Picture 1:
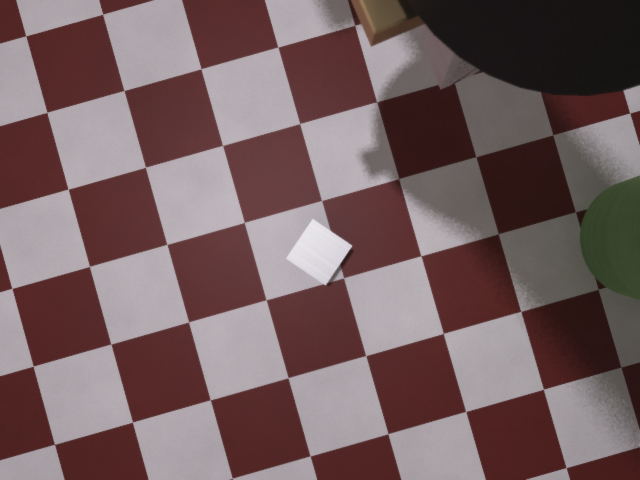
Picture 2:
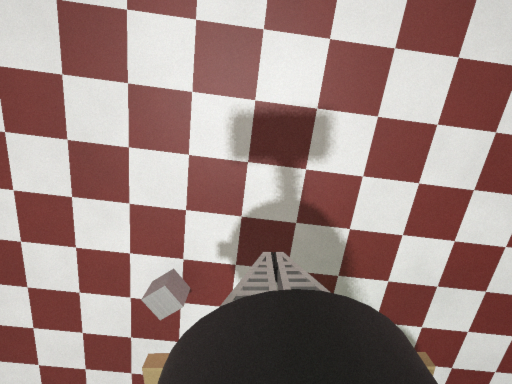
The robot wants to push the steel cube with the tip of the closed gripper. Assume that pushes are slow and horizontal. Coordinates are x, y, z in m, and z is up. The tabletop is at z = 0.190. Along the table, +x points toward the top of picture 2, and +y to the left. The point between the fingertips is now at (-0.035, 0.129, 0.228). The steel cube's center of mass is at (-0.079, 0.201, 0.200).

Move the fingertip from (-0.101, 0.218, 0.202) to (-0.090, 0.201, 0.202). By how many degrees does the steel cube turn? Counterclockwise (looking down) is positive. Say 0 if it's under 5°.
41
